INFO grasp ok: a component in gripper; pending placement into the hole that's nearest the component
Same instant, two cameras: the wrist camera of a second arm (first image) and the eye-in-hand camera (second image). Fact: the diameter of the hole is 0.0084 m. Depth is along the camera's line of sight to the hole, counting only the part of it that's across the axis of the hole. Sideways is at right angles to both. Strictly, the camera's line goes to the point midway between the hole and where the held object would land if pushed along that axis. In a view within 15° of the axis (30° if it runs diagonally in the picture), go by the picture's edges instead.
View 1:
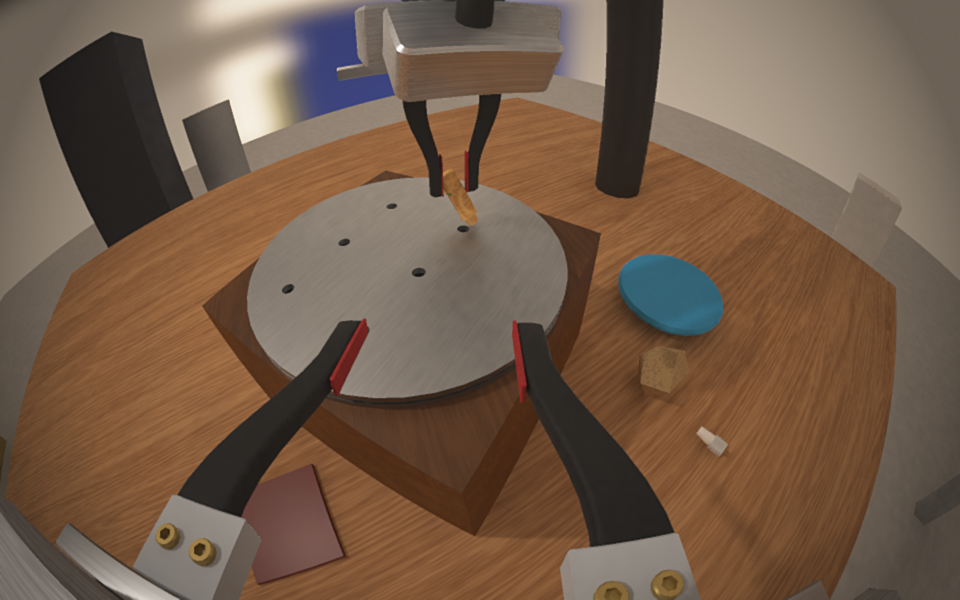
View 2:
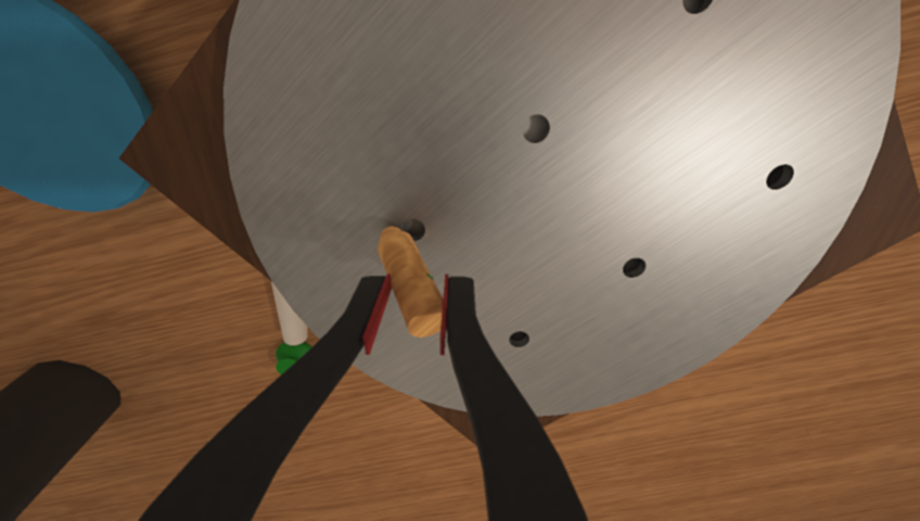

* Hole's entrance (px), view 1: [463, 228]
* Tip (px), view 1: [473, 222]
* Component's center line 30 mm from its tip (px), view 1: [452, 185]
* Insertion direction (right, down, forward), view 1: [-0.03, 0.70, 0.72]
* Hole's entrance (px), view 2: [413, 230]
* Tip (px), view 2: [390, 234]
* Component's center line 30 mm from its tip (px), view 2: [418, 296]
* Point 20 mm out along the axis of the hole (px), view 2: [405, 255]
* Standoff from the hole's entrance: 3.2 mm
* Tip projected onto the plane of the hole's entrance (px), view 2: [391, 230]
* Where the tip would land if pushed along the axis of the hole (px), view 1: [473, 226]

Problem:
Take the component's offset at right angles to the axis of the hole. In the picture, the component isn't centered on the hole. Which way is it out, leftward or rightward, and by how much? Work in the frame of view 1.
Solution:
Rightward, 6.8 mm

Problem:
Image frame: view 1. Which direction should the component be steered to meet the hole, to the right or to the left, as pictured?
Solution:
It should be steered to the left.

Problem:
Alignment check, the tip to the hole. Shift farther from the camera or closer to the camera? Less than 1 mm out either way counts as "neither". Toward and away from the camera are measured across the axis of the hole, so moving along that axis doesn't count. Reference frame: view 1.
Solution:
Closer

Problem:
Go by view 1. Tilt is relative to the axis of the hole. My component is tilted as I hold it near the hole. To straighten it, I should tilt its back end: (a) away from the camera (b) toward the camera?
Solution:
b

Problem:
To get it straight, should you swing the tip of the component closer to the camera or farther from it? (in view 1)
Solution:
farther
